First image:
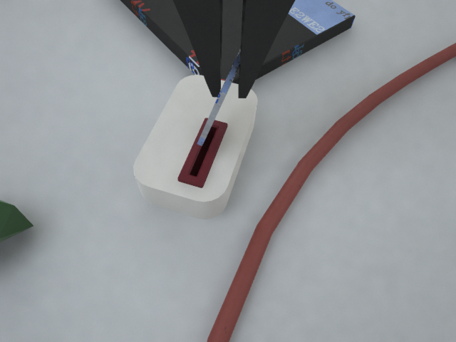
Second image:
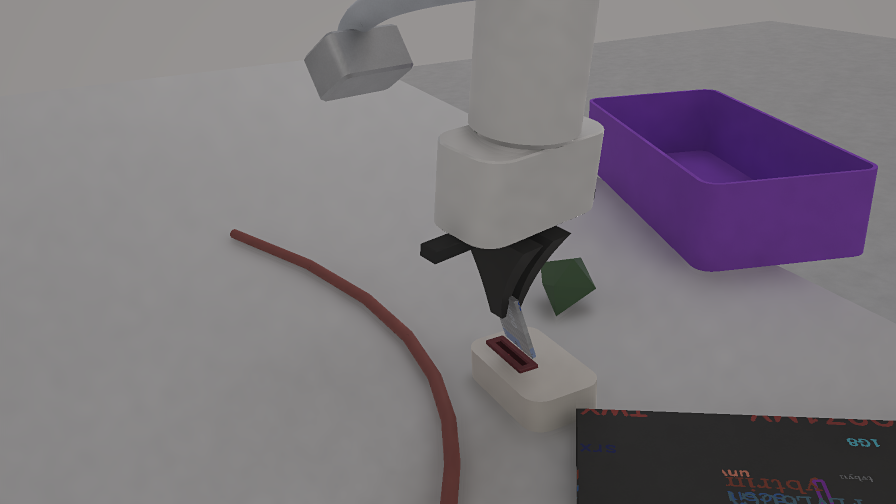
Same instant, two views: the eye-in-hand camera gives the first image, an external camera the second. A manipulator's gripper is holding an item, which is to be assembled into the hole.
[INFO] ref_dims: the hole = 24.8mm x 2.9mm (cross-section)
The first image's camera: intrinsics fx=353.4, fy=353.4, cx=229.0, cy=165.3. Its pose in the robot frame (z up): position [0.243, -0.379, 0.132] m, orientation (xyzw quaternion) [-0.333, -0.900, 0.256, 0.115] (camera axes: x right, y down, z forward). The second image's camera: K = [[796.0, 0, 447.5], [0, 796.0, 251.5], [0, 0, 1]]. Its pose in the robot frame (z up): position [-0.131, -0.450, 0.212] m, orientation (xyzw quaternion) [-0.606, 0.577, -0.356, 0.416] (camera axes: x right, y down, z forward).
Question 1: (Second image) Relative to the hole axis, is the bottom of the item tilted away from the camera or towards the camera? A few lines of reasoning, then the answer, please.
Bottom at (520, 346)
20 mm back along its center line: (509, 312)
If it were straight, that would be at (520, 307)
The difference has a component of 2.8 px towards the camera
At about 1.05 px/mm, that's 2.8 / 1.05 = 2.7 mm
Its tail end leans asin(2.7 / 20) = 8° that way, so its bottom points away from the camera
So: away
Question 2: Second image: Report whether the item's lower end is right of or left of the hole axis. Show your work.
Bottom at (520, 346), hole at (511, 351)
Gap along the axis ≈ 7.2 mm
Pushed straight in, it lands at (520, 359)
Its miss has a component of 9.6 px right
Scale that way ≈ 2.15 px/mm
Offset = 9.6 / 2.15 = 4.5 mm
So: right
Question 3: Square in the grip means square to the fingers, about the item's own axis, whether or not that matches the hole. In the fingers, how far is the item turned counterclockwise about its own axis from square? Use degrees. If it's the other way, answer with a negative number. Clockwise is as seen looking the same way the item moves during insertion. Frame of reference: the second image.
-17
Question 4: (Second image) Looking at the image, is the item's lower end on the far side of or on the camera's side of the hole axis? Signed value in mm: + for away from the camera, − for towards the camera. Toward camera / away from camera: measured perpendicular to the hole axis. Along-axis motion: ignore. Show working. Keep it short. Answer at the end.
The second image: bottom at (520, 346), hole at (511, 351)
The first image: bottom at (210, 121), hole at (203, 149)
Let g be the gap along the axis, d the offset away from the second image's camera, and s the offset to the right in the second image
s ≈ 4.4 mm
In the second image it looks 2.5 mm out along the axis: 0.86 g + 0.51 d = 2.5
In the first image it looks 10.6 mm out along the axis: 0.58 g - 0.5 d + 0.65 s = 10.6
Solving: g = 7.2 mm, d = -7.2 mm
So: -7.2
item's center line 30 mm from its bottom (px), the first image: (233, 71)
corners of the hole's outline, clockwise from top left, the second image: (495, 341), (500, 339), (527, 362), (522, 364)
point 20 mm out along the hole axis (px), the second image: (510, 314)
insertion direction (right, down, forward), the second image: [0.05, 0.91, 0.40]
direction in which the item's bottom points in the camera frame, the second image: [0.30, 0.82, 0.49]
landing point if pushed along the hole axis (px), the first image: (210, 133)
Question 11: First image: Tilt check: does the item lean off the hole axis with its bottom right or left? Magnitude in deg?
left, 15°
